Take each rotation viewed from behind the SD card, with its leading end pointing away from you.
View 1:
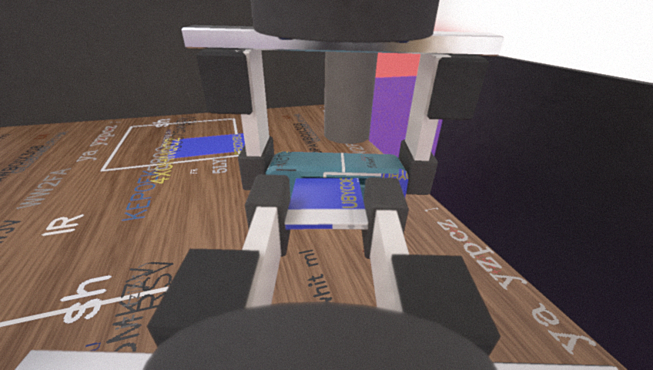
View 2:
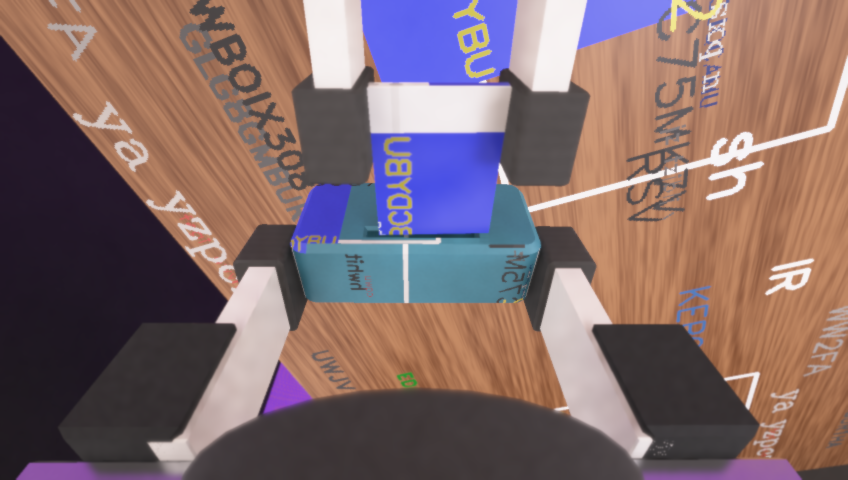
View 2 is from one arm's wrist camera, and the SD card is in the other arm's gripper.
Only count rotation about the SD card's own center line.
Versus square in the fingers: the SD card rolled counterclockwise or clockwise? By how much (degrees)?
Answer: 2 degrees counterclockwise
